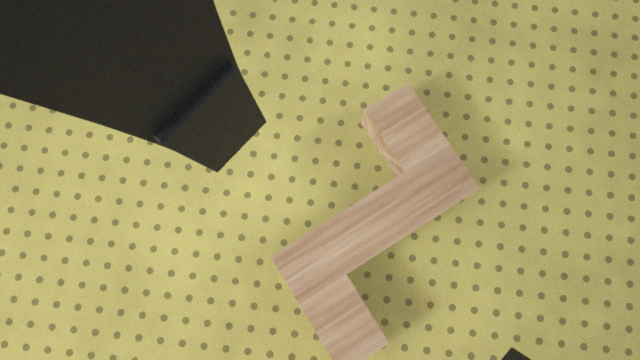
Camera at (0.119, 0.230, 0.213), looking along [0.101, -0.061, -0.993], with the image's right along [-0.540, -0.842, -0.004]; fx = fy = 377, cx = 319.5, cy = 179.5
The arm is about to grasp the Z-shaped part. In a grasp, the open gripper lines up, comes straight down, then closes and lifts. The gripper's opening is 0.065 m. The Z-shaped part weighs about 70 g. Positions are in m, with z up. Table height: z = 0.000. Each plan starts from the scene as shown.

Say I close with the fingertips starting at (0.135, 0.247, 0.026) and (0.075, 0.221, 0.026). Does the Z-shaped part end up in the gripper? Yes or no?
No

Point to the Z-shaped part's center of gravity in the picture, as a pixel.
(373, 222)

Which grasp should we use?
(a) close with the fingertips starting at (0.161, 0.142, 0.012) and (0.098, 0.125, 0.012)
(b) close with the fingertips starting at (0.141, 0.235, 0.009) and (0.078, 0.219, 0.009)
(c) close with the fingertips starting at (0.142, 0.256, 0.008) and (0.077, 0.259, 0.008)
(b)

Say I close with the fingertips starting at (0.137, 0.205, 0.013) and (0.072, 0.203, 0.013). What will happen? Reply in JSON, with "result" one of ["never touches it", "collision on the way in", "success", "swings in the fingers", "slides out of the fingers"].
{"result": "success"}

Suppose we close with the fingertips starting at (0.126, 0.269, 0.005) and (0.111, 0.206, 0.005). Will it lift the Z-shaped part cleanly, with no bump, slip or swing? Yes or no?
No
